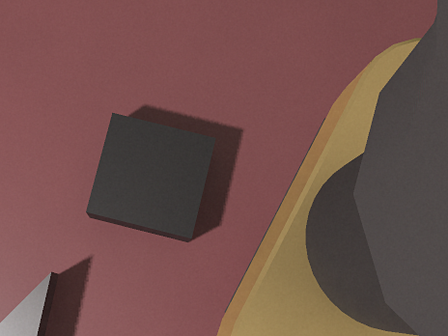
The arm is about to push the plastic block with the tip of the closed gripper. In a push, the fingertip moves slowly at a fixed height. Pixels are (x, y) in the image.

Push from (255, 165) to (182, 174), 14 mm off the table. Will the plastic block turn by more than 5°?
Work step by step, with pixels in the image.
In the image, it goes mostly left.
The center of mass is at (151, 179).
The push's line passes through the center of mass.
Pushing left, through the center of mass, slides it with almost no turn.
Answer: No.
